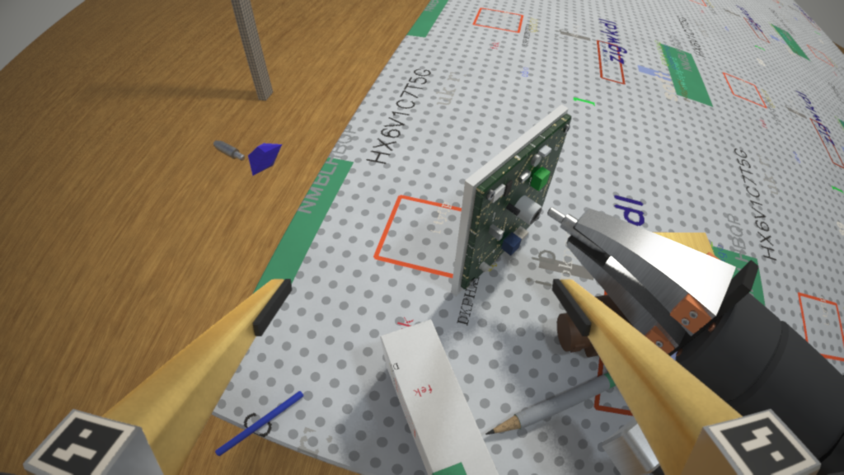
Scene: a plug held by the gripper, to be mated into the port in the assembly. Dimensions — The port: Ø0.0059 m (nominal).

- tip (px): (548, 210)
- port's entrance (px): (535, 216)
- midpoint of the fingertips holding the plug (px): (576, 226)
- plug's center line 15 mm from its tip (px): (570, 224)
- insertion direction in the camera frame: [-0.72, -0.57, 0.40]
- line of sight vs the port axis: 77°
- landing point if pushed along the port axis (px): (544, 207)
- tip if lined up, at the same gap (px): (540, 219)

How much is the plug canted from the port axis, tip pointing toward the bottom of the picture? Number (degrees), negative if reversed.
+2

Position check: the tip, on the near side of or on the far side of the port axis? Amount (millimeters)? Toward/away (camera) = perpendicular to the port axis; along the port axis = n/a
Unclear from this view: probably between 1.0 mm to the far side and 12.0 mm to the far side. I'd look again from closer, or from another side.

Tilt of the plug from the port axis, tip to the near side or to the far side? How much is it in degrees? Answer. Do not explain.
far side, 1°
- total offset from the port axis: 8.8 mm
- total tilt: 2°
